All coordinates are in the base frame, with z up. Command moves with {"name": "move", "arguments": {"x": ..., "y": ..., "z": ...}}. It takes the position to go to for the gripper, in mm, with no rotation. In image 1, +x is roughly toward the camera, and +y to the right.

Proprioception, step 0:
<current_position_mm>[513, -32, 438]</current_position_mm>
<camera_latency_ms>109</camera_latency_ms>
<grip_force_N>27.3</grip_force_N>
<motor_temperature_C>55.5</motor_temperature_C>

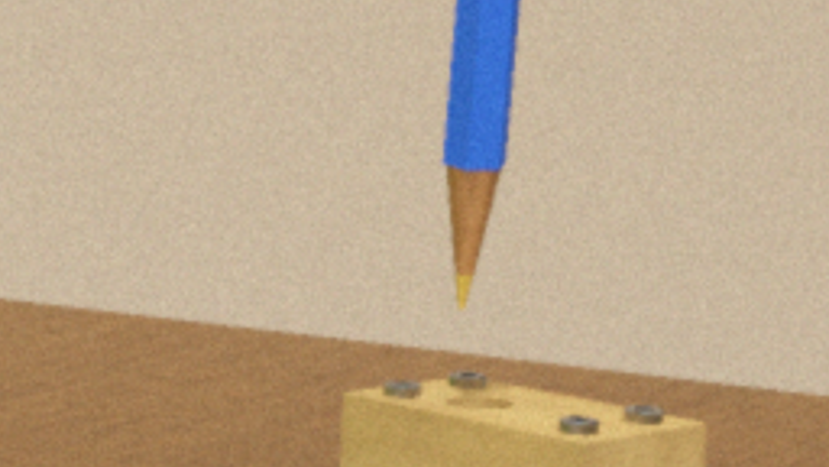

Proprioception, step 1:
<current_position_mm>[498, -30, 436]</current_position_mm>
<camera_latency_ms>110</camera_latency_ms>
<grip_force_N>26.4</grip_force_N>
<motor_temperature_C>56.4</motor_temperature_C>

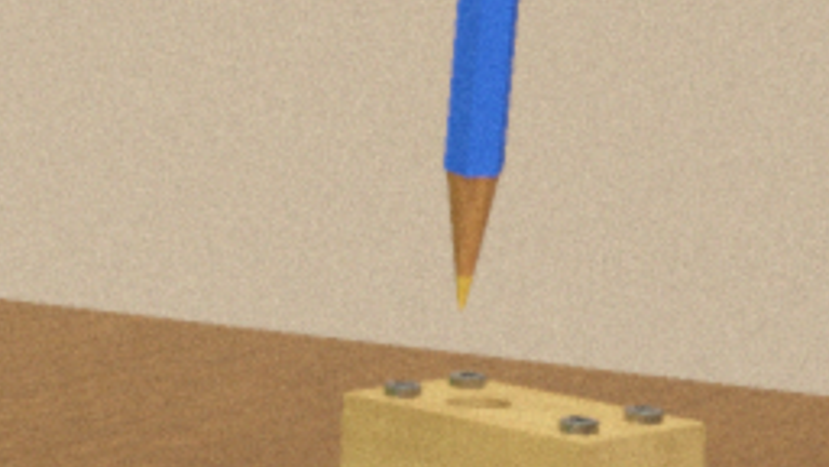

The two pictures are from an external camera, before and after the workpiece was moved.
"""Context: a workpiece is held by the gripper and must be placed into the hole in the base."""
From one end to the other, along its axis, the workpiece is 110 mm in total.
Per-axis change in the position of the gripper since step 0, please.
[-15, 2, -2]
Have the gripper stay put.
{"name": "move", "arguments": {"x": 498, "y": -30, "z": 436}}
